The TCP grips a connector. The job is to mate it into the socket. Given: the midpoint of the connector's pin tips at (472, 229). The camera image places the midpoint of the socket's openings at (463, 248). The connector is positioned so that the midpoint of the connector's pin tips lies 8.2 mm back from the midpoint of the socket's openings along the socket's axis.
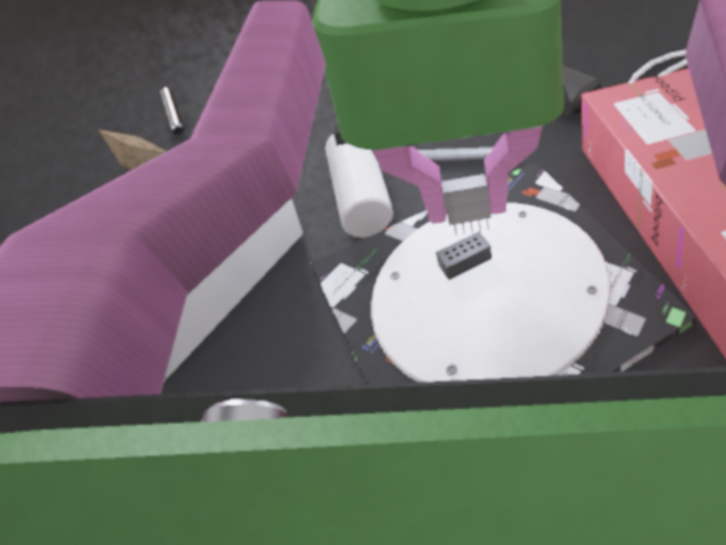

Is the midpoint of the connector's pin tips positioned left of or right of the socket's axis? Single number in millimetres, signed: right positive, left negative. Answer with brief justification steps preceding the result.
Tip at (472, 229), socket at (463, 248)
Gap along the axis ≈ 8.2 mm
Pushed straight in, it lands at (474, 242)
Its miss has a component of 11.5 px right
Scale that way ≈ 2.29 px/mm
Offset = 11.5 / 2.29 = 5.0 mm
Answer: 5.0

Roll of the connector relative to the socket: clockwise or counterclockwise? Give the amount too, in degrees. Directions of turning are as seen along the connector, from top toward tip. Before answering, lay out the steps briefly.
Across its tip, its midline runs from (454, 232) to (489, 226)
Matched to the socket, that would run from (456, 236) to (487, 222)
So it's rolled about 23° clockwise
Answer: Clockwise, 23°

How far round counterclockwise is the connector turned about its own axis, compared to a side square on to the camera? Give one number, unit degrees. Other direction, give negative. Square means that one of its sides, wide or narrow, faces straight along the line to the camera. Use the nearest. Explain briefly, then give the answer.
Across its tip, its midline runs from (454, 232) to (489, 226)
Square to the camera, that would run from (455, 232) to (489, 225)
So it's rolled about 2° clockwise
Answer: -2

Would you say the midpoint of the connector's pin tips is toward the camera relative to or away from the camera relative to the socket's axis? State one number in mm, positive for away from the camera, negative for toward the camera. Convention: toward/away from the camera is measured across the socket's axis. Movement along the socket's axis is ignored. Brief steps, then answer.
Tip at (472, 229), socket at (463, 248)
Gap along the axis ≈ 8.2 mm
Pushed straight in, it lands at (474, 242)
Its miss has a component of 3.5 px away from the camera
Scale that way ≈ 1.65 px/mm
Offset = 3.5 / 1.65 = 2.1 mm
Answer: 2.1

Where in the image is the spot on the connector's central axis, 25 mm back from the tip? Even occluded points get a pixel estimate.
(464, 183)

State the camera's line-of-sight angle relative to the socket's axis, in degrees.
45°

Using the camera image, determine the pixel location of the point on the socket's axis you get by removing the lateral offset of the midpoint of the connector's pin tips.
(461, 234)
